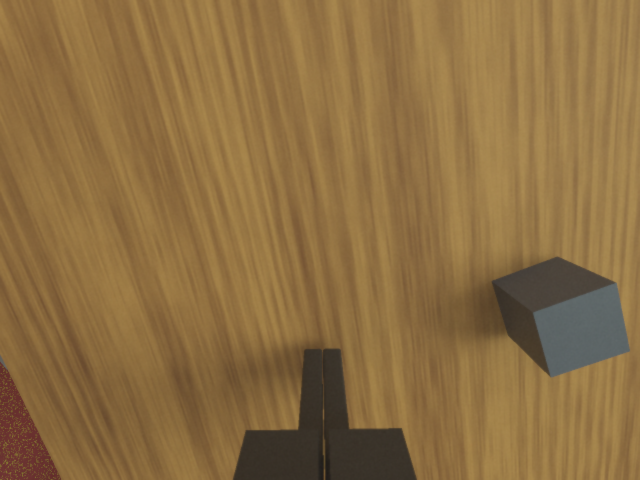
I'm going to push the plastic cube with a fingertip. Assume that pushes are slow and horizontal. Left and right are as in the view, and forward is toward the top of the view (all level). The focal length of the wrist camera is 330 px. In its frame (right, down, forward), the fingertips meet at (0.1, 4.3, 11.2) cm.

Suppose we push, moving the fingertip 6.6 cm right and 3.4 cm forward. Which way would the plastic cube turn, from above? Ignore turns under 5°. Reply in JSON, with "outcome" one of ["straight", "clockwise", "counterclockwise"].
{"outcome": "clockwise"}

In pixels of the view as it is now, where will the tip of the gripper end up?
(533, 273)

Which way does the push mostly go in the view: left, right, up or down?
right

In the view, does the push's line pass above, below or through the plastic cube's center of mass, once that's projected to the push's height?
Above it

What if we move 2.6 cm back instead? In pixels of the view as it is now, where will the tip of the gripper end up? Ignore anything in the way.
(322, 429)
